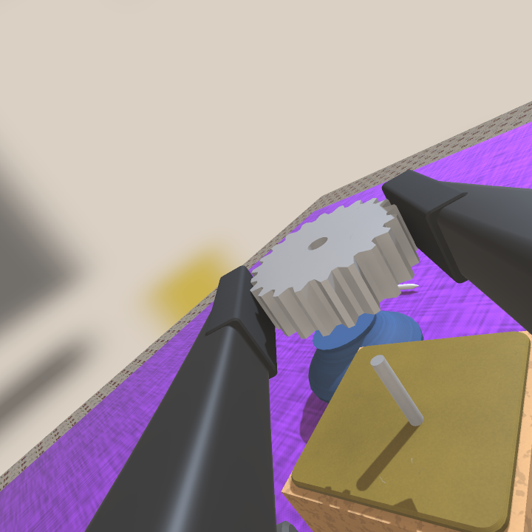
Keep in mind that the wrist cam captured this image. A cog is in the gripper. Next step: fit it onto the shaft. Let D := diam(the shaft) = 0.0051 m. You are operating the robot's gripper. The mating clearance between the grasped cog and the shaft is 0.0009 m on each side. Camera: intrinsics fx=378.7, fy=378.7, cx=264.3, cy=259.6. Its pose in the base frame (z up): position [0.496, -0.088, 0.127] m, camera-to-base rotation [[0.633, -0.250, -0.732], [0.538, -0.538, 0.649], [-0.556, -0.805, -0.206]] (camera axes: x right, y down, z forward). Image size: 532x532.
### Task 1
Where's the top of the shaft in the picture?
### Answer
(377, 360)
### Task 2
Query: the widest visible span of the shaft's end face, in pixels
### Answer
15 px
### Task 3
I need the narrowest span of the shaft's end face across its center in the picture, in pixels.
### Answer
9 px
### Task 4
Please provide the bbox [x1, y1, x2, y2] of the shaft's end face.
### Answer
[370, 354, 384, 365]
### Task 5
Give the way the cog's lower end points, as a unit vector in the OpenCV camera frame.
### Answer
[0.52, 0.79, 0.31]
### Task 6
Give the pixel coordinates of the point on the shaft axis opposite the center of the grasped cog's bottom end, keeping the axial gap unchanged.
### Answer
(329, 288)
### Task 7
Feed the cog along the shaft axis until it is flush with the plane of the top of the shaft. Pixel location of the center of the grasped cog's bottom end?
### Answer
(387, 355)
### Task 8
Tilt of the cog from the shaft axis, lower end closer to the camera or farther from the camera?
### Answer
farther
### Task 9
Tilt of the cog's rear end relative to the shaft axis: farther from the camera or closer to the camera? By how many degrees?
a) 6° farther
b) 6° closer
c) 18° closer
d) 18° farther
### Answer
b
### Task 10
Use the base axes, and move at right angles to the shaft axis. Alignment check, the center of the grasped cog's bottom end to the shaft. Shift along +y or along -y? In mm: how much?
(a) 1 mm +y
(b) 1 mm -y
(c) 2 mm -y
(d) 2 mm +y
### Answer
c
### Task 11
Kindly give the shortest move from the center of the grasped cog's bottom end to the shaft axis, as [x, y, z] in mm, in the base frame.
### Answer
[-3.4, -2.1, 0.0]
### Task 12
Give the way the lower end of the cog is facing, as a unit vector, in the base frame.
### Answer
[-0.10, 0.06, -0.99]
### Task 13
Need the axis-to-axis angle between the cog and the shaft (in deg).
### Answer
6°
